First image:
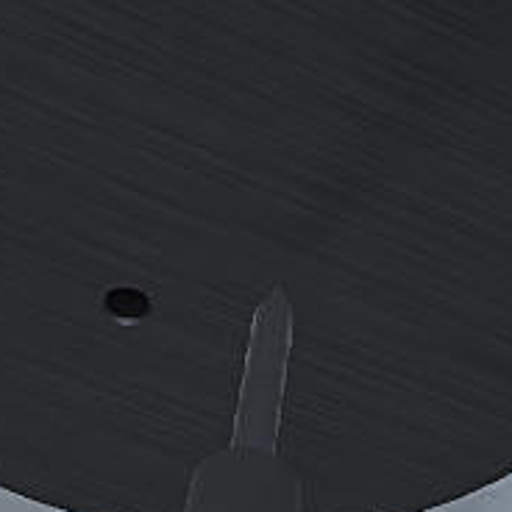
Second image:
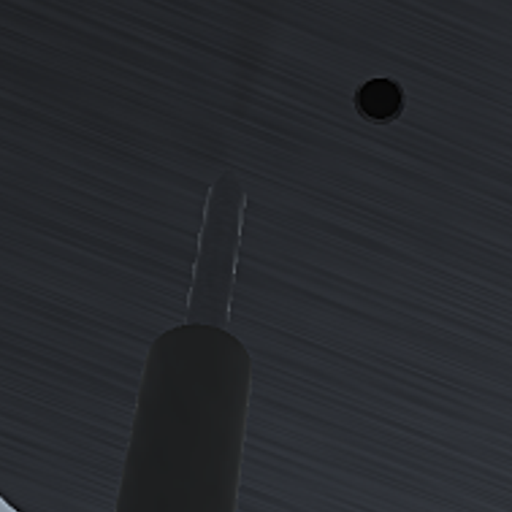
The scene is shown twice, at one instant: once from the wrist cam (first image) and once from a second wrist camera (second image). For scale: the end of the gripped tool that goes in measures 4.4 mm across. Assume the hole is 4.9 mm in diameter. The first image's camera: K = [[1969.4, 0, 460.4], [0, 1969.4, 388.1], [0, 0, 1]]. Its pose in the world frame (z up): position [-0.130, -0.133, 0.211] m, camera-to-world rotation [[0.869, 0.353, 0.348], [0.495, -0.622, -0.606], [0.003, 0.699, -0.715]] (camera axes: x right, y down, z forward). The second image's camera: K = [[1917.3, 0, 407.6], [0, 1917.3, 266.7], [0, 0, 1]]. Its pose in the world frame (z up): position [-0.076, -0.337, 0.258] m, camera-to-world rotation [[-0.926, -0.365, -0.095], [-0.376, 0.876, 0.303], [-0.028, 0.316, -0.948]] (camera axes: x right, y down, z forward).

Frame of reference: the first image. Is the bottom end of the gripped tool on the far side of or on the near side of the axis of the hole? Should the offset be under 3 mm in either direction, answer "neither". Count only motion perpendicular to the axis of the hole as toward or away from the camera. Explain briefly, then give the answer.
The first image: tip at [278, 288], hole at [127, 306]
The second image: tip at [230, 170], hole at [379, 99]
Let g be the gap along the axis, d the offset away from the first image's camera, and s the offset to the right in the first image
s ≈ 16.8 mm
In the first image it looks -5.0 mm out along the axis: 0.68 g + 0.73 d - 0.04 s = -5.0
In the second image it looks 11.2 mm out along the axis: 0.24 g - 0.97 d + 0.11 s = 11.2
Solving: g = 3.1 mm, d = -8.9 mm
Final answer: Near side

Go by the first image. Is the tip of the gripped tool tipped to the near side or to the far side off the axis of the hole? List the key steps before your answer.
Tip at [278, 288]
30 mm back along its center line: [255, 430]
If it were straight, that would be at [259, 482]
The difference has a component of 44.9 px to the near side
At about 6.78 px/mm, that's 44.9 / 6.78 = 6.6 mm
Its tail end leans asin(6.6 / 30) = 13° that way, so its tip points to the far side
Final answer: Far side

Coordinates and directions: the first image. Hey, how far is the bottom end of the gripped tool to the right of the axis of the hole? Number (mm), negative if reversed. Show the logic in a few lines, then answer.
Tip at [278, 288], hole at [127, 306]
Gap along the axis ≈ 3.1 mm
Pushed straight in, it lands at [280, 271]
Its miss has a component of 146.8 px right
Scale that way ≈ 8.72 px/mm
Offset = 146.8 / 8.72 = 16.8 mm
Final answer: 16.8

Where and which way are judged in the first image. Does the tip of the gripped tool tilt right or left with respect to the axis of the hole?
Right
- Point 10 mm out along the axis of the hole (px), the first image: [116, 365]
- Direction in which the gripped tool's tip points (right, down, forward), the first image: [0.00, -0.52, 0.85]
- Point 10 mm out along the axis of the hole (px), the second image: [375, 120]
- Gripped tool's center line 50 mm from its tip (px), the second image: [190, 422]
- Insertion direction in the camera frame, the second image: [0.03, -0.32, 0.95]
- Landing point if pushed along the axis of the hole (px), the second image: [233, 163]
